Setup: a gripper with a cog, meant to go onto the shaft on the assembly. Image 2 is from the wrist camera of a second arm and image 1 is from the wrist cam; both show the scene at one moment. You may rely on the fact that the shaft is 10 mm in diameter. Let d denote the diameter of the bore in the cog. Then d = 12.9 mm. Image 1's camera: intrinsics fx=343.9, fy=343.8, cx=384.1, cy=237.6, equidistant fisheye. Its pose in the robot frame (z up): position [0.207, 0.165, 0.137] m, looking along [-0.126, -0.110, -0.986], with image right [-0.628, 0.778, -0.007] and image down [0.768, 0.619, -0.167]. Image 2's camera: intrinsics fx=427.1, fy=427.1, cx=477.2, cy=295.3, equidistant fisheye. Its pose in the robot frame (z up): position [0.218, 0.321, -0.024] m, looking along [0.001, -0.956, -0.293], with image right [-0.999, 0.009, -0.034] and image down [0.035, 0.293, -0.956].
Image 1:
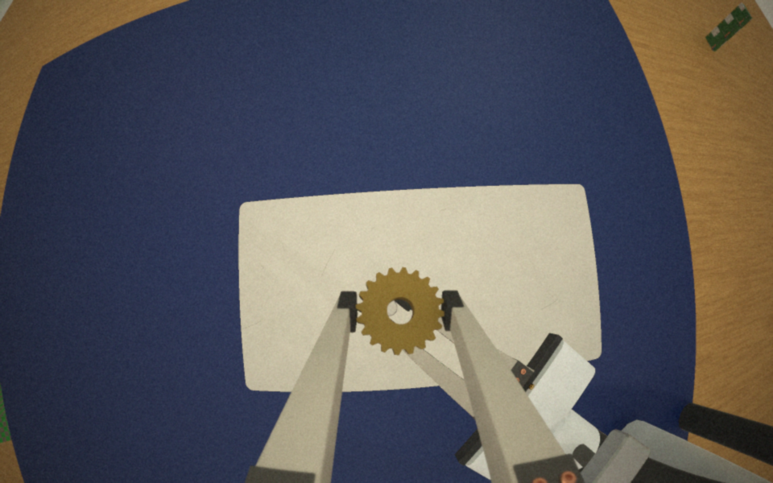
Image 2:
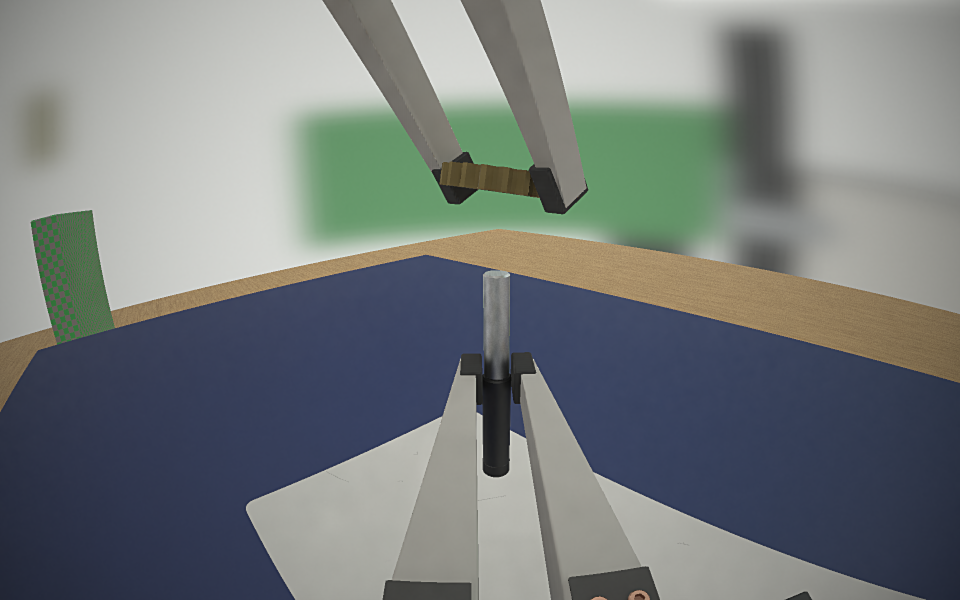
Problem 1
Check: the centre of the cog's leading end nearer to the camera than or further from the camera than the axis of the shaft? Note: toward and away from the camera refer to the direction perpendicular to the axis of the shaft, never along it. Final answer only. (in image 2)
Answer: nearer
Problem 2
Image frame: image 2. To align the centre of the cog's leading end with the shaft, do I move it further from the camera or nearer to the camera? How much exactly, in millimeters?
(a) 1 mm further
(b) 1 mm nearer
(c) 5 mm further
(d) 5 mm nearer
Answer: c
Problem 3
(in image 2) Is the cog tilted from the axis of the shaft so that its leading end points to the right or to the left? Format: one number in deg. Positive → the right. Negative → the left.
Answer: -8
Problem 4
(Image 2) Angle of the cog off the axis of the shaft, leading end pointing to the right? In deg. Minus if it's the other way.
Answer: -8
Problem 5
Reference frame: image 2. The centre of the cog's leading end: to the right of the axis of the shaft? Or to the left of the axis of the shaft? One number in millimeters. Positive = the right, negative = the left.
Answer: 2
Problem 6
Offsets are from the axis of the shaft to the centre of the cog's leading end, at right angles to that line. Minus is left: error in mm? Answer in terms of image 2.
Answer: 2 mm
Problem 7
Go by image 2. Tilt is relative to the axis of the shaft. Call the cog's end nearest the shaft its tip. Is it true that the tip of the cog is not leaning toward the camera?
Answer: No
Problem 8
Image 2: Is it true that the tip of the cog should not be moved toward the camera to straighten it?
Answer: Yes
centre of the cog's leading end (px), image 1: (399, 312)
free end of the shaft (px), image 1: (389, 307)
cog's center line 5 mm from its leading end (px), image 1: (400, 311)
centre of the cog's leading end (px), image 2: (501, 192)
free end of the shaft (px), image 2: (496, 273)
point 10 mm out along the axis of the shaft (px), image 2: (496, 246)
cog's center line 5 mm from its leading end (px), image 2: (503, 177)
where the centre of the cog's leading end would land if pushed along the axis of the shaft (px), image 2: (501, 276)
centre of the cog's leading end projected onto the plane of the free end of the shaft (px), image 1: (397, 310)
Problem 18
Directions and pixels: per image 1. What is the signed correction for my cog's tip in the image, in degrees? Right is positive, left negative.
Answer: 3°
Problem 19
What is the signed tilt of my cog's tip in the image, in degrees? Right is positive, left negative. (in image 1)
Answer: -3°
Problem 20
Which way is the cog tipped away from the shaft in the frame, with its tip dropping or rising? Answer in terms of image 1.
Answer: dropping
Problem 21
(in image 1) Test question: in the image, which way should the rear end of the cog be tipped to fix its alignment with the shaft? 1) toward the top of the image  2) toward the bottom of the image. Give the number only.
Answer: 2
